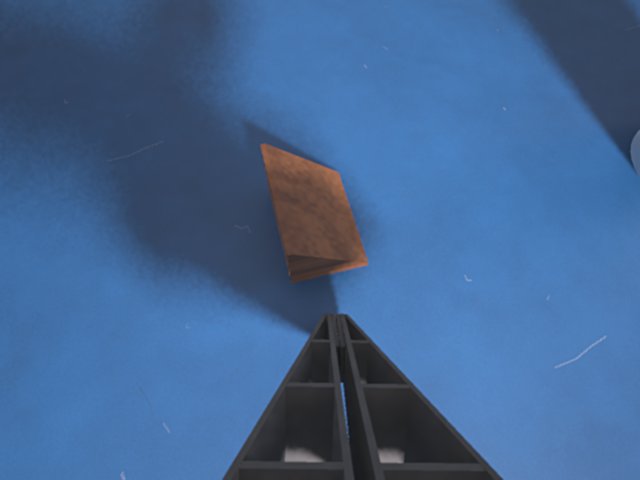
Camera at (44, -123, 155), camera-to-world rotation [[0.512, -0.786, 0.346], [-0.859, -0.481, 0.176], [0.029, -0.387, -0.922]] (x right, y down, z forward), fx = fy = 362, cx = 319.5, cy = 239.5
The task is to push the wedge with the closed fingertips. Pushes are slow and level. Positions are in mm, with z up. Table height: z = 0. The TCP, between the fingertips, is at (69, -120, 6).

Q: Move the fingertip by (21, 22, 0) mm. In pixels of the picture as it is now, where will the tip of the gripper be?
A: (315, 261)

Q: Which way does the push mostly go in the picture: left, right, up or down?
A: up

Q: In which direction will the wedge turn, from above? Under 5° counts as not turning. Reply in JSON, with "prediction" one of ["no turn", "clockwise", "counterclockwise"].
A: {"prediction": "no turn"}
